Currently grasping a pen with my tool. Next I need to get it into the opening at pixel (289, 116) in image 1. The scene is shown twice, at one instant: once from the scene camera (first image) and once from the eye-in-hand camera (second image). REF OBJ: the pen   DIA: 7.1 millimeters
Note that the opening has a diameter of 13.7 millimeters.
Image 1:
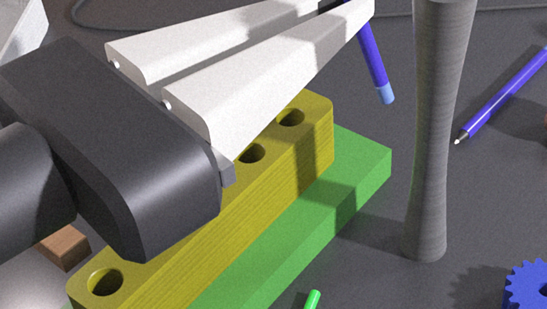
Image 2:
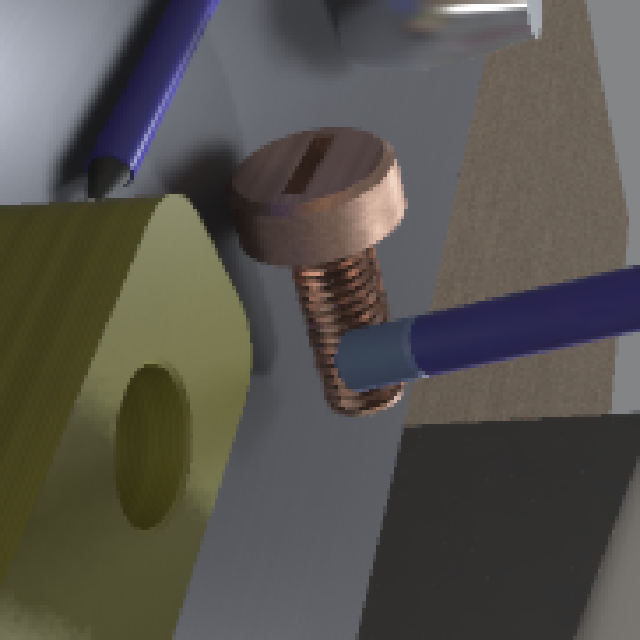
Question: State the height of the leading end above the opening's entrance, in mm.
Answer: 1.0

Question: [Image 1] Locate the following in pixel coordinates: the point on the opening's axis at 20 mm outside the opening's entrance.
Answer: [287, 83]

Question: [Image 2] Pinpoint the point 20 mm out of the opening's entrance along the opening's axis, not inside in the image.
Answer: [387, 431]

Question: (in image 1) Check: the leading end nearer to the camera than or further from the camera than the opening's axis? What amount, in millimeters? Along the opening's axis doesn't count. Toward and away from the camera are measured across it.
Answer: 7.9 mm further

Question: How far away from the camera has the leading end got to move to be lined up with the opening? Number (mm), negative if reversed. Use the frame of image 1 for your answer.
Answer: -7.9

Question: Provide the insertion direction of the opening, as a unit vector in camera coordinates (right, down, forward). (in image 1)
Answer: [0.07, 0.72, 0.69]

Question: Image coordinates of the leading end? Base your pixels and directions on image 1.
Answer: [387, 101]

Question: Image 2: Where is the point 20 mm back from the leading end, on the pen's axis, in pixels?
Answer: [498, 329]

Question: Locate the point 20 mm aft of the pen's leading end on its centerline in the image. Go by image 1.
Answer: [375, 66]

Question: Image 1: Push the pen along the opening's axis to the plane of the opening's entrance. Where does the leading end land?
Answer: [387, 103]

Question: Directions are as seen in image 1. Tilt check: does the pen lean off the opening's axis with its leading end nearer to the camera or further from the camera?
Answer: nearer

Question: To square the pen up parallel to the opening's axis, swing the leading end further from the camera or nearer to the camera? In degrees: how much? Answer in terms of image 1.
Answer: 7° further

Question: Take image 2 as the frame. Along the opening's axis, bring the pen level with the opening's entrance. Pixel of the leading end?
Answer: [339, 363]

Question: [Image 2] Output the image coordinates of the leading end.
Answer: [348, 362]

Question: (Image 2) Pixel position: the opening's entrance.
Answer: [155, 445]

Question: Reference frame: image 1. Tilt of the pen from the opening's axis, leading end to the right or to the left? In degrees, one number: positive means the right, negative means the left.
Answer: 17

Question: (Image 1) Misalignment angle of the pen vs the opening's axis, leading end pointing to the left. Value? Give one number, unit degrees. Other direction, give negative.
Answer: -17

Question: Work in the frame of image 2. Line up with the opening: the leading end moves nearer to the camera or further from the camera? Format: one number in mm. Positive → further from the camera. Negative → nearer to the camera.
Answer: -46.2

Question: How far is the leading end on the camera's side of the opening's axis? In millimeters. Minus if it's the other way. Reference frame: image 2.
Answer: -46.2
